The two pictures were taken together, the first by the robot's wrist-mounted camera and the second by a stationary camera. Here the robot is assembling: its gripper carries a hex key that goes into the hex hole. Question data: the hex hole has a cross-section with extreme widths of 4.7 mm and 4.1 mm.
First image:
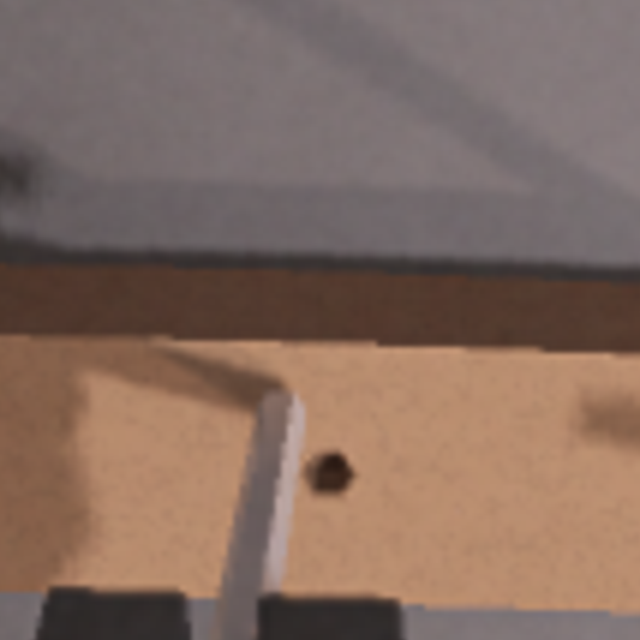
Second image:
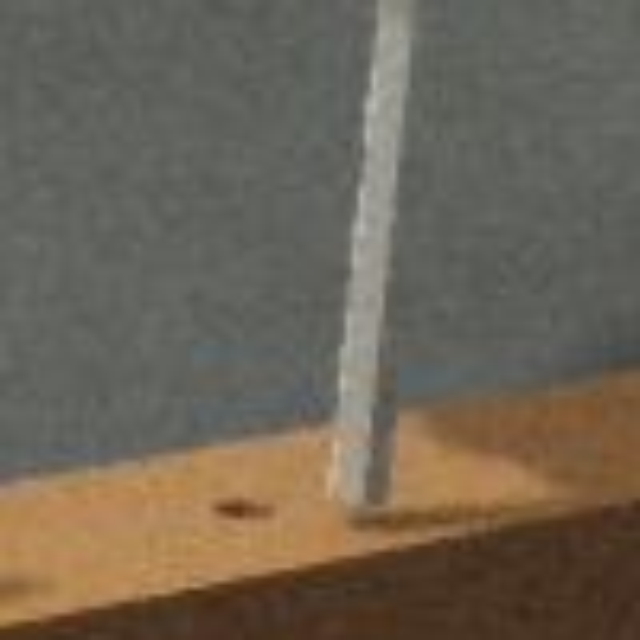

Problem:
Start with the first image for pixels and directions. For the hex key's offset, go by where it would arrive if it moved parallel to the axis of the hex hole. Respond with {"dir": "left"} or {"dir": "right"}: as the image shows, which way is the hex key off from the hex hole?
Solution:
{"dir": "left"}

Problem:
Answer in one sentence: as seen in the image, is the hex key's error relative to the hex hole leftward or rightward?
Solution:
Its error is leftward.

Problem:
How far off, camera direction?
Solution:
6.7 mm too close to the camera.

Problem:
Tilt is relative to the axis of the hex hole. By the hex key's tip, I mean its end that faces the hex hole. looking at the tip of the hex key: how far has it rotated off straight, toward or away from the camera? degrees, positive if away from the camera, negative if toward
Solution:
+2.9°

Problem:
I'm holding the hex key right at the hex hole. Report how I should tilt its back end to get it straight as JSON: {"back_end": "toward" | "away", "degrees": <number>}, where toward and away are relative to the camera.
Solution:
{"back_end": "away", "degrees": 2.9}
